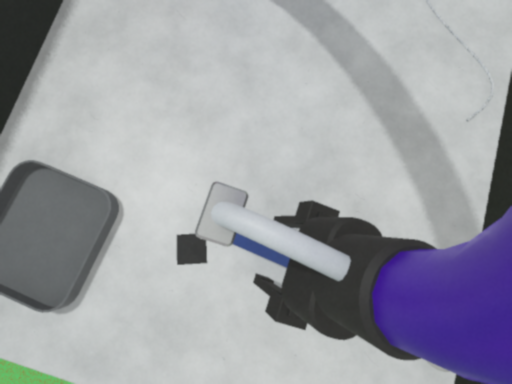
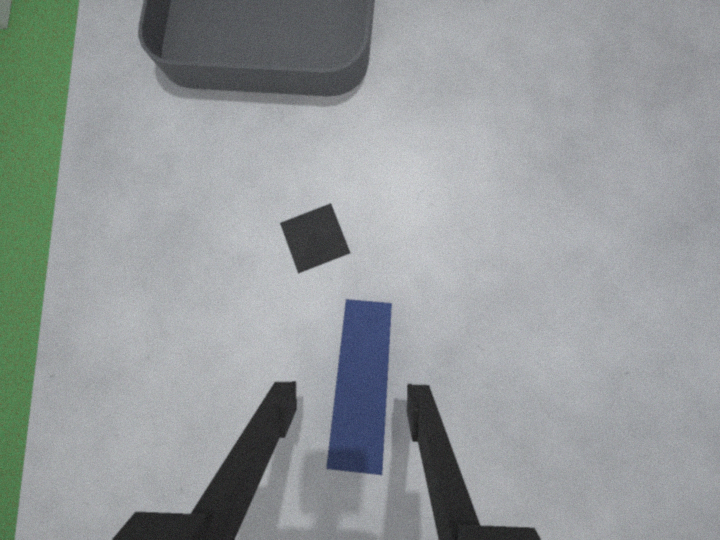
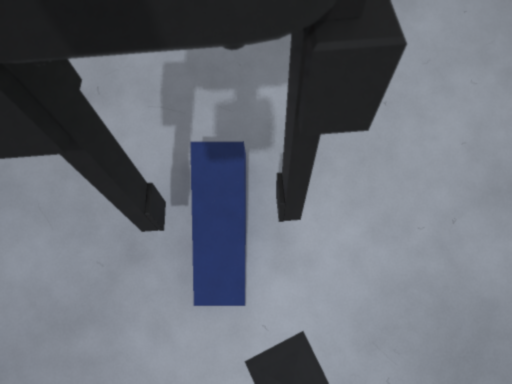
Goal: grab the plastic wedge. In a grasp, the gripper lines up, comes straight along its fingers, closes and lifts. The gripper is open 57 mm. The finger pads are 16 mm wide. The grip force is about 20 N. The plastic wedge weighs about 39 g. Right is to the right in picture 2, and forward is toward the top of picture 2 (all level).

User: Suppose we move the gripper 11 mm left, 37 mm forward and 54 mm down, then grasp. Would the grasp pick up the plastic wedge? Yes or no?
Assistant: No

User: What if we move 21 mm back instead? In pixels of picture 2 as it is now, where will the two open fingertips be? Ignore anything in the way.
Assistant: (295, 437) and (407, 441)

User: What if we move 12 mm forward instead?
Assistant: (297, 372) and (406, 374)

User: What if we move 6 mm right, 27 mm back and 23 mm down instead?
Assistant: (314, 431) and (412, 434)
